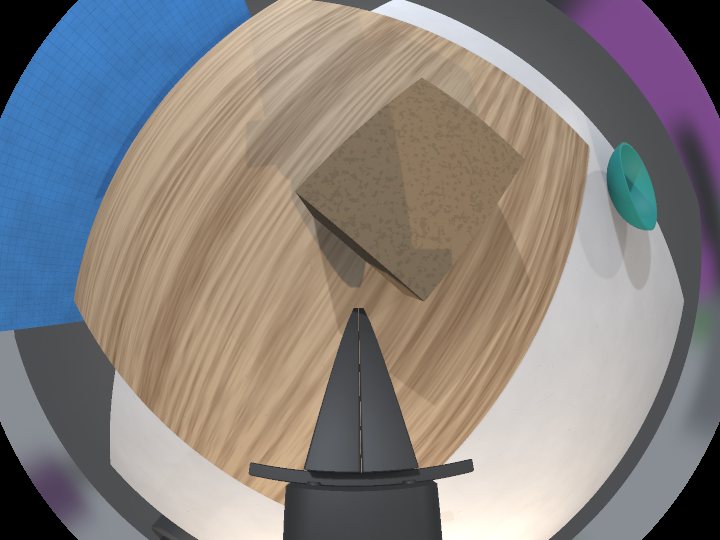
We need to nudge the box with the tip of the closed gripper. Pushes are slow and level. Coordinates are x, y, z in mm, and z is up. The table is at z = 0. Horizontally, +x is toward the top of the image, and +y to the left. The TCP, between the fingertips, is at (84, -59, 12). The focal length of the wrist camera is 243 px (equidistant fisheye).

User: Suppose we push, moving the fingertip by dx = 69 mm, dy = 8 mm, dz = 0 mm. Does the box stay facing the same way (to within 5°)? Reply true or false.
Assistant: false
